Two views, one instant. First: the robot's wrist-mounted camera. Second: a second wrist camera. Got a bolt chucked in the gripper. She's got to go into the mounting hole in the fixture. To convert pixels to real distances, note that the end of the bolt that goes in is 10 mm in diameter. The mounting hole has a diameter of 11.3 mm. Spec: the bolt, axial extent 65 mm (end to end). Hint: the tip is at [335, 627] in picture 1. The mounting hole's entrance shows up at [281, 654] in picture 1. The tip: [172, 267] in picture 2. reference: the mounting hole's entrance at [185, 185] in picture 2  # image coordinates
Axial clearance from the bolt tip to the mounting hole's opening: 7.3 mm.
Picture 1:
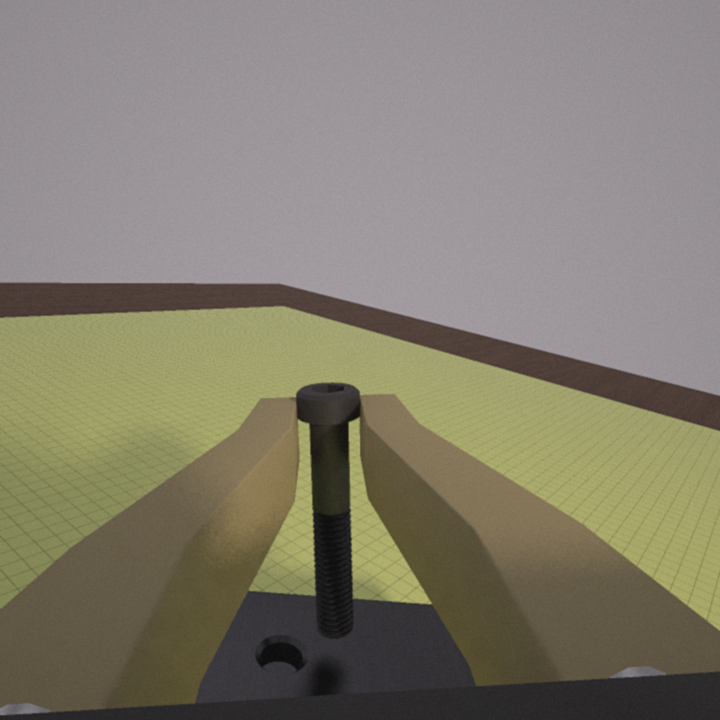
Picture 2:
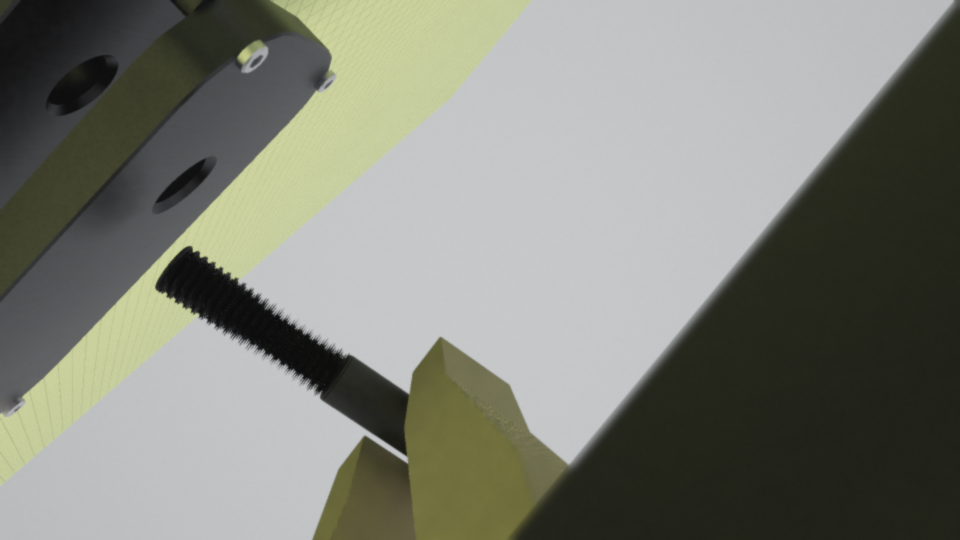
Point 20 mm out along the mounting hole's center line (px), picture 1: [290, 587]
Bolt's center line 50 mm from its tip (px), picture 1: [329, 446]
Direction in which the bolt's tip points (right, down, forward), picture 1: [0.02, 0.98, 0.19]
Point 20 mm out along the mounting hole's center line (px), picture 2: [272, 270]
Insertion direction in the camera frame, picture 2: [-0.69, -0.71, -0.12]
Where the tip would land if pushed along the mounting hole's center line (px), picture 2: [141, 237]
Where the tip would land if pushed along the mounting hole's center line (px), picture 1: [331, 650]
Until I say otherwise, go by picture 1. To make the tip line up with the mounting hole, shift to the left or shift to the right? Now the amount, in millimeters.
Left, 13 mm
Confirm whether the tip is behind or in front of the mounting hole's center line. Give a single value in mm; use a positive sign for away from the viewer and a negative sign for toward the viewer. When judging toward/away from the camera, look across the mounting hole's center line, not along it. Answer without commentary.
4
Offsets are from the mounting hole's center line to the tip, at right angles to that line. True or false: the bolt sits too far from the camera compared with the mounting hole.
True
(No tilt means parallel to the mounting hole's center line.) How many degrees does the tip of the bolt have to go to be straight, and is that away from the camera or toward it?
3°, away from the camera
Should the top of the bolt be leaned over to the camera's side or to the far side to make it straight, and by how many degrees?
To the camera's side, 3 degrees.
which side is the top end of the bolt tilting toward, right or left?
left
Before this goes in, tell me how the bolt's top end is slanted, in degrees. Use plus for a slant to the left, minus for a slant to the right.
+9°
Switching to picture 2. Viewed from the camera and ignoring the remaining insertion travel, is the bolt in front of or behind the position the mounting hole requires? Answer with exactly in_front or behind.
behind
